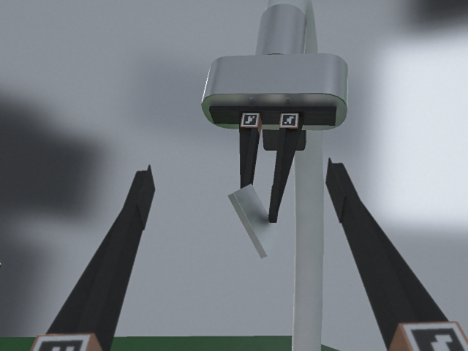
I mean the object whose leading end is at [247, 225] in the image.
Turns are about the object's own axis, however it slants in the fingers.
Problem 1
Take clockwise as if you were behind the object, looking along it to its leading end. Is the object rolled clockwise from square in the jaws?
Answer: yes

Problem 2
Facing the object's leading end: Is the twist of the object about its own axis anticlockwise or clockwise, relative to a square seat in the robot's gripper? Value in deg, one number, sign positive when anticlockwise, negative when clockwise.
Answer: +31

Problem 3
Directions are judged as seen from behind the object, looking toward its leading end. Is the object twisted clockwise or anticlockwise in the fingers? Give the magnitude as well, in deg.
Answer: clockwise, 31 deg

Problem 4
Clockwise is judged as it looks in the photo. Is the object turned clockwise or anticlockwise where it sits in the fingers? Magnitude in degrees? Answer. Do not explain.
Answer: anticlockwise, 31 deg
